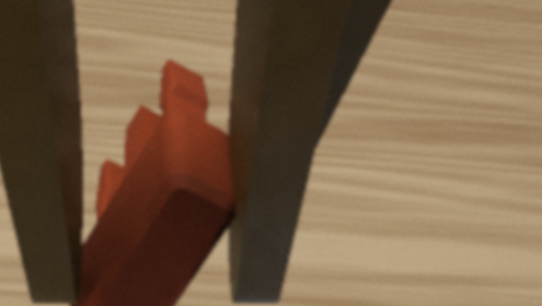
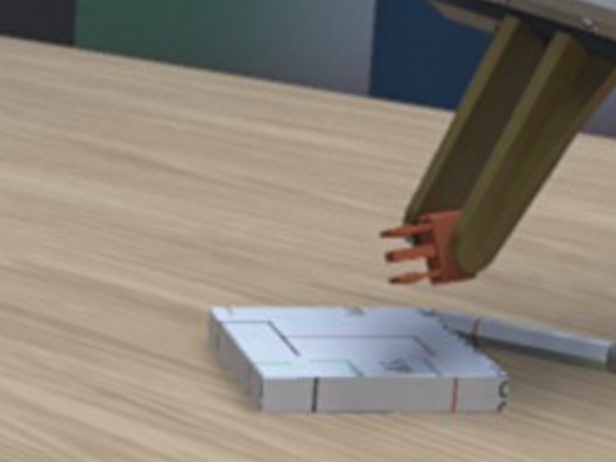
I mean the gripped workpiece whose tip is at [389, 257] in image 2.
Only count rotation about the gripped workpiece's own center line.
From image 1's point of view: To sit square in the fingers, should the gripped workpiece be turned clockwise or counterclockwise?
counterclockwise

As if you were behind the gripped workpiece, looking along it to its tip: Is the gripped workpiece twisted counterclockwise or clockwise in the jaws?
clockwise

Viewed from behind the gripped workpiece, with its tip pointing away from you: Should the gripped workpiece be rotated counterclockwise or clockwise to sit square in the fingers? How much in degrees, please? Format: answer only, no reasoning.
counterclockwise, 30°

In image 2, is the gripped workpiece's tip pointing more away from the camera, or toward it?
toward

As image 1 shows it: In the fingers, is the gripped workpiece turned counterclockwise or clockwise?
clockwise
